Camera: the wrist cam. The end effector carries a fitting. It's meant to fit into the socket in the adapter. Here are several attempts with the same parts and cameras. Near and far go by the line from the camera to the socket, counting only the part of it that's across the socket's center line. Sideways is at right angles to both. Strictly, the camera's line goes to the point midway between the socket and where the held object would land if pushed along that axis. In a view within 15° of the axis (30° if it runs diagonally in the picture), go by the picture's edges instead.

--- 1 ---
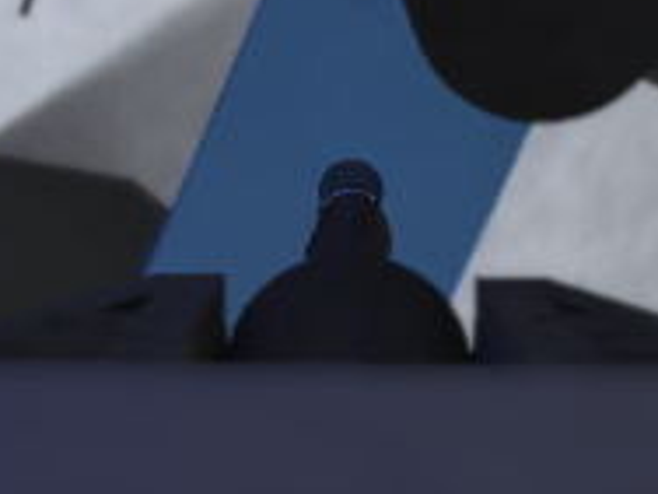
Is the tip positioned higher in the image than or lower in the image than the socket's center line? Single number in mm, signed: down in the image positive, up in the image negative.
0
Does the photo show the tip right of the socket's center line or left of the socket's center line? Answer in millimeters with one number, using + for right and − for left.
0
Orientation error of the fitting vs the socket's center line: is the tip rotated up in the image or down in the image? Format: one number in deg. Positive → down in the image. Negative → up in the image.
0
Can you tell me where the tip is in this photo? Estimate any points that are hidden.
(351, 215)
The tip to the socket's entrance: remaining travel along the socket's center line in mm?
Can't tell exactly from nearly end-on: roughly 0 to 15 mm. A look from the side would settle it.

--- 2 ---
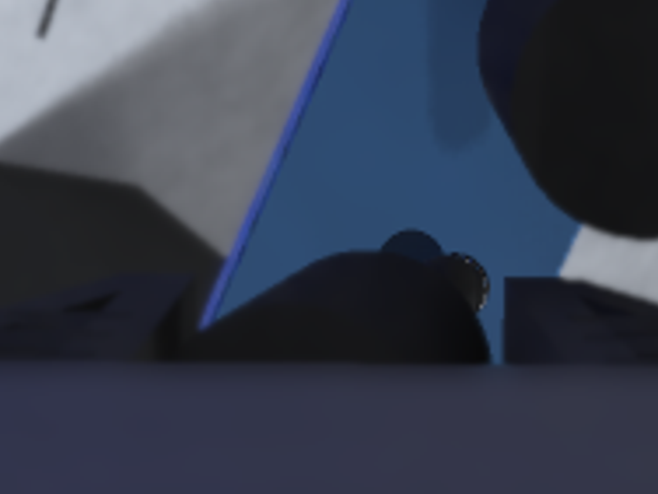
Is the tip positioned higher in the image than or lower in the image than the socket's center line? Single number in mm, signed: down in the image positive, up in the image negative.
0
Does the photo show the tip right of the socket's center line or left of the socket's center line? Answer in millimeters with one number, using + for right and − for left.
4
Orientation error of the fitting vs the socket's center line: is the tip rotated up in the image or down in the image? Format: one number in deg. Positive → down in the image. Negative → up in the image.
7
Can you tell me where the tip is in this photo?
(457, 285)
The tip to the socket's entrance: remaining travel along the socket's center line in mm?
Can't tell exactly from nearly end-on: roughly 0 to 11 mm. A look from the side would settle it.

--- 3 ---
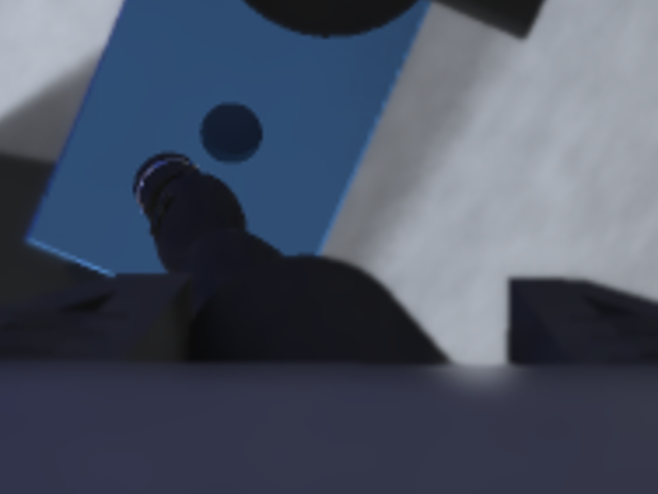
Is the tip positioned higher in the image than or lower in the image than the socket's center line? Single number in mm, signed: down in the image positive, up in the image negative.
0
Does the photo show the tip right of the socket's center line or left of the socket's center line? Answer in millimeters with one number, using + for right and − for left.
-4
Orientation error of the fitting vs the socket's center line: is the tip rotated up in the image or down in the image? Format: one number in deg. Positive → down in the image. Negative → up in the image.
-4
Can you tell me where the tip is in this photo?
(166, 183)
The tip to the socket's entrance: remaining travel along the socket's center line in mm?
Can't tell exactly from nearly end-on: roughly 10 to 30 mm. A look from the side would settle it.

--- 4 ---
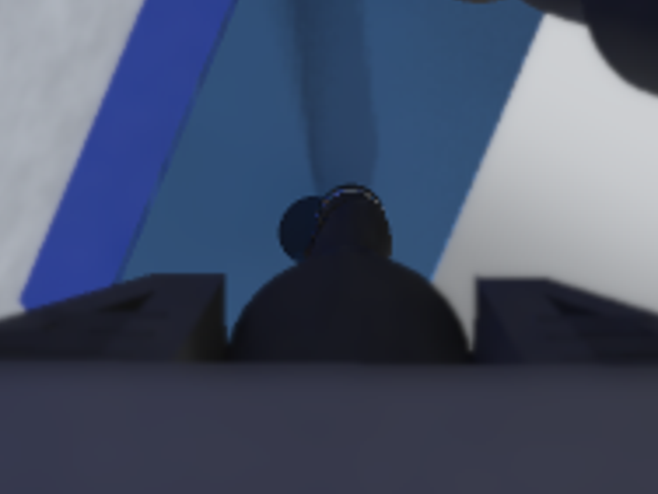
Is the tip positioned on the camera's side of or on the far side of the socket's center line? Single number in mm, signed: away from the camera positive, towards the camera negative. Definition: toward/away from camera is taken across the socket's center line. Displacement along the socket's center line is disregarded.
2
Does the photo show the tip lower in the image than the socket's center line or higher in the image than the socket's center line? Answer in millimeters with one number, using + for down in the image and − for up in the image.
-3
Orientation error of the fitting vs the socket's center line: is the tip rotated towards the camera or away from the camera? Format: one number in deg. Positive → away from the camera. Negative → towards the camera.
18
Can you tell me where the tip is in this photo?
(351, 215)
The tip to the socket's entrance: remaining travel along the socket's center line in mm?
1 mm

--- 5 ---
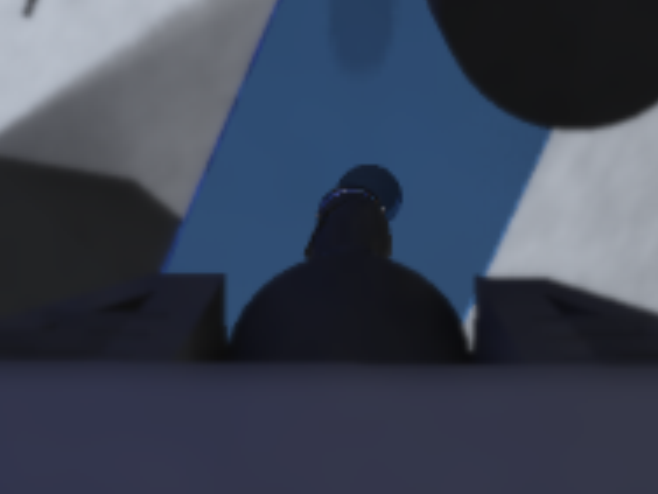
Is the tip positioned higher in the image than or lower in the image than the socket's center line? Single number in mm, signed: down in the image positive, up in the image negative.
0
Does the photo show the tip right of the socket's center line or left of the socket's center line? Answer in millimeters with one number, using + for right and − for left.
-2
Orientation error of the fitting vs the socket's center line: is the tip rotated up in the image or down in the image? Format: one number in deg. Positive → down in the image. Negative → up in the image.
0
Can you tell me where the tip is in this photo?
(351, 215)
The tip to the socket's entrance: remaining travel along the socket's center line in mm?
Can't tell exactly from nearly end-on: roughly 0 to 12 mm. A look from the side would settle it.

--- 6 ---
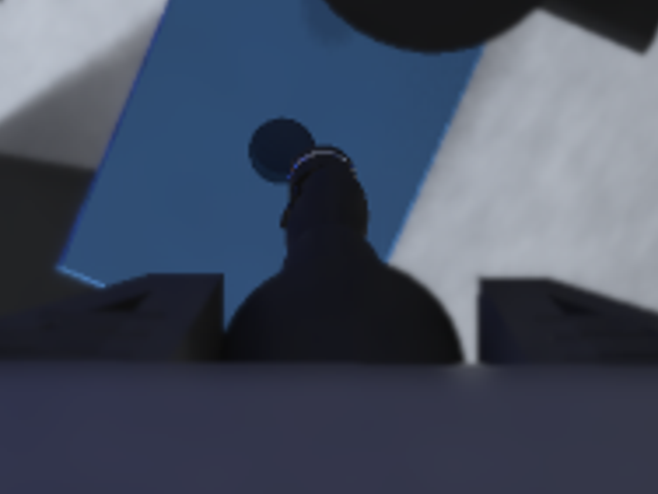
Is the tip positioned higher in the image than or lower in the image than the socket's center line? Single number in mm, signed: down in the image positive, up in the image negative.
1
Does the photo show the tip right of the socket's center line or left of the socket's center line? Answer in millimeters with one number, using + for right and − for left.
4
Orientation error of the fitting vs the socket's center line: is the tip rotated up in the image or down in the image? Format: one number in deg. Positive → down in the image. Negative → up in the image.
-4
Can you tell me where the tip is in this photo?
(321, 174)
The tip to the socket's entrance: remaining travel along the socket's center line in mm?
Can't tell exactly from nearly end-on: roughly 0 to 12 mm. A look from the side would settle it.
